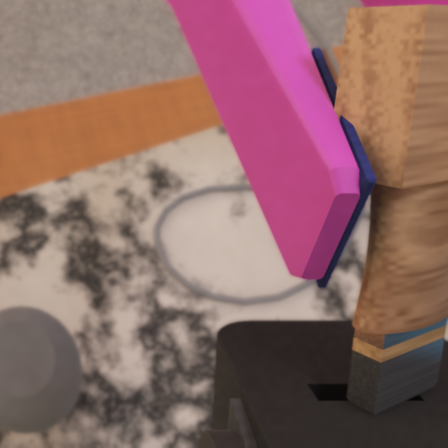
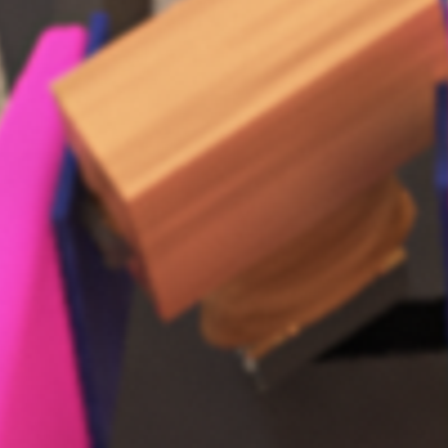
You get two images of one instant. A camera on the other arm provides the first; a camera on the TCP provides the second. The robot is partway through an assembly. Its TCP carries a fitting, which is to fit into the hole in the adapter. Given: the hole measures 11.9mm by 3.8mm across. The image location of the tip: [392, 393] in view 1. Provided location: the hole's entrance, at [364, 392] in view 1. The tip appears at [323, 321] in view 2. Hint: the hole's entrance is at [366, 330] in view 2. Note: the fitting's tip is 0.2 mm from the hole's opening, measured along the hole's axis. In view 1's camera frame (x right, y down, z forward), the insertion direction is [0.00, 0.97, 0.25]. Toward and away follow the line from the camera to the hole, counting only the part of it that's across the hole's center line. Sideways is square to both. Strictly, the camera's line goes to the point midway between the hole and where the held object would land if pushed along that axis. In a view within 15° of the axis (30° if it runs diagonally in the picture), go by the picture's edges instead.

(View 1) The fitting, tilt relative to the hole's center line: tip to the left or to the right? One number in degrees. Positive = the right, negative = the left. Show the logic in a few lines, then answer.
Tip at [392, 393]
30 mm back along its center line: [430, 127]
If it were straight, that would be at [427, 127]
The difference has a component of 3.0 px to the right
At about 11.16 px/mm, that's 3.0 / 11.16 = 0.3 mm
Its tail end leans asin(0.3 / 30) = 1° that way, so its tip points to the left
So: -1
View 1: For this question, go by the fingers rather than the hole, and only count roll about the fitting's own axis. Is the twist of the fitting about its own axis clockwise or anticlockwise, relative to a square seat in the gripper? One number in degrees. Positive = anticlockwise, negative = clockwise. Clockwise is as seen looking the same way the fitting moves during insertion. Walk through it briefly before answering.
Across its tip, its midline runs from [379, 387] to [405, 400]
Square in the fingers, that would run from [385, 386] to [399, 401]
So it's rolled about 31° anticlockwise
So: 31
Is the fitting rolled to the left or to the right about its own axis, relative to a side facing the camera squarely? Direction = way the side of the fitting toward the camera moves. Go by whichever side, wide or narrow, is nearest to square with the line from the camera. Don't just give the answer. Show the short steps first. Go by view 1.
Across its tip, its midline runs from [379, 387] to [405, 400]
Square to the camera, that would run from [376, 390] to [408, 397]
So it's rolled about 30° to the left
So: Left
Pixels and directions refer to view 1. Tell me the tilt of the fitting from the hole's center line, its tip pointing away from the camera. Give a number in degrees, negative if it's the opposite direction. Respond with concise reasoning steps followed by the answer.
If it were straight, the fitting would be seen about 63° from end-on
It's seen about 62° from end-on
Its tail end leans 63 - 62 = 1° nearer to the camera, so its tip points further from the camera
So: 1
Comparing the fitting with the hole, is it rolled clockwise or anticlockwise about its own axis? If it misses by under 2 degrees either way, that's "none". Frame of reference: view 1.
Anticlockwise
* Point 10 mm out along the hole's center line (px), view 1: [374, 310]
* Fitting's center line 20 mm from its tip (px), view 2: [290, 202]
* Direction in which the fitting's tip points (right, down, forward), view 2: [0.04, 0.55, 0.84]
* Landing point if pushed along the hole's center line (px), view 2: [324, 322]
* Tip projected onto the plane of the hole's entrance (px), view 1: [392, 395]
